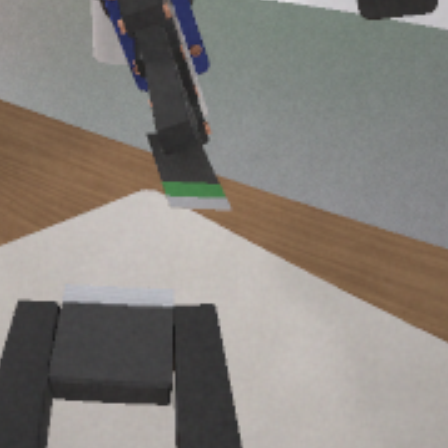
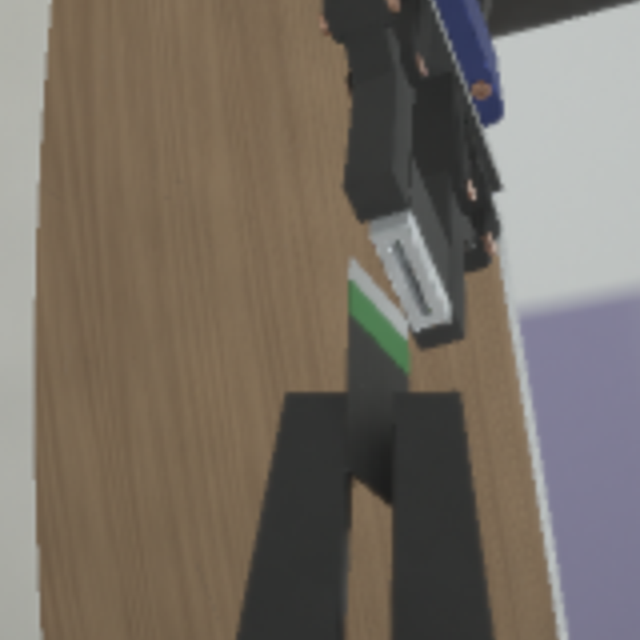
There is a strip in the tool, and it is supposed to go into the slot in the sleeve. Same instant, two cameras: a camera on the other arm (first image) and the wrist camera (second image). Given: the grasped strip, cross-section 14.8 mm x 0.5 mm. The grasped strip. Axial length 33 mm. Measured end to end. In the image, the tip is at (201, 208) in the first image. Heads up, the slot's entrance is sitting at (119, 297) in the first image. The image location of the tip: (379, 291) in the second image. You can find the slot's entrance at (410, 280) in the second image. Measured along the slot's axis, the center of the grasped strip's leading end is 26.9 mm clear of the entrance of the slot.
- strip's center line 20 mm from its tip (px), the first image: (182, 161)
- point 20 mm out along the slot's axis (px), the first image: (126, 233)
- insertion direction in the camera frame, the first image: [-0.03, 0.46, -0.89]
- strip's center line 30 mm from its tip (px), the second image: (379, 473)
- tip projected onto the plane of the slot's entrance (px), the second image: (389, 194)
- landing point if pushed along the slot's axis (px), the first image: (205, 291)
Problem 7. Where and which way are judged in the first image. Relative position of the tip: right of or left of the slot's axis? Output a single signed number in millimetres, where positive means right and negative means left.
+17
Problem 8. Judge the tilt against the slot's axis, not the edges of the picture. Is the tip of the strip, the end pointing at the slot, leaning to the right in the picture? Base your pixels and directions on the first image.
Yes
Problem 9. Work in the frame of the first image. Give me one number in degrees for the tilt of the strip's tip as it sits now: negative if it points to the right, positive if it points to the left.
-12°
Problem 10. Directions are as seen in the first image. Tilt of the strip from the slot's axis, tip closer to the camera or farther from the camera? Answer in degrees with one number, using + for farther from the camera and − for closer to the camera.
-1
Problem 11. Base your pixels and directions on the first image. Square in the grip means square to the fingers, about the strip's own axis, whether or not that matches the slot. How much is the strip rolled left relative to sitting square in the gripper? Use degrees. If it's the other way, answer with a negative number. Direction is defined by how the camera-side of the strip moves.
-29
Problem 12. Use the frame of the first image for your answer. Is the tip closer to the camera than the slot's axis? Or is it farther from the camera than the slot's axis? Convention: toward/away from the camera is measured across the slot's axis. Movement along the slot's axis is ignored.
closer
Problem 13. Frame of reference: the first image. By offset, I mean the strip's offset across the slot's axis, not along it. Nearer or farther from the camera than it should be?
nearer
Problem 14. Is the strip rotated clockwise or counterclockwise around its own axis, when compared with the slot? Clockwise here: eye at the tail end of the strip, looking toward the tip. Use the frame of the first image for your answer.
counterclockwise
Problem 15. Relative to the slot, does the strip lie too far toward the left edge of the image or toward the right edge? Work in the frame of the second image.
It lies too far toward the left edge.
